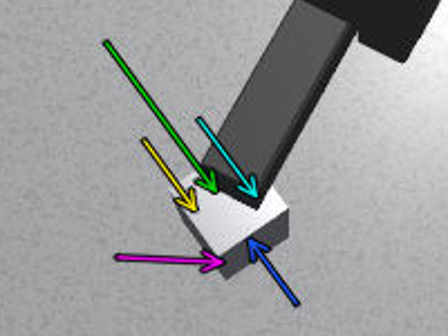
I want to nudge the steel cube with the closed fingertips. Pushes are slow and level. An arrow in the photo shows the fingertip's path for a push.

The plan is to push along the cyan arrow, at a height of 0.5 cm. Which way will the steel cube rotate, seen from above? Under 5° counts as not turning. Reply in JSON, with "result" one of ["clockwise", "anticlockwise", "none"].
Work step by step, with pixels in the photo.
The push goes from (199, 119) to (255, 195).
In the photo, it goes mostly down.
The center of mass is at (232, 214). Projected to the push's height, it's at (233, 221).
The push's line passes right of the center of mass.
Pushing down, right of the center of mass, turns it clockwise.
Answer: {"result": "clockwise"}
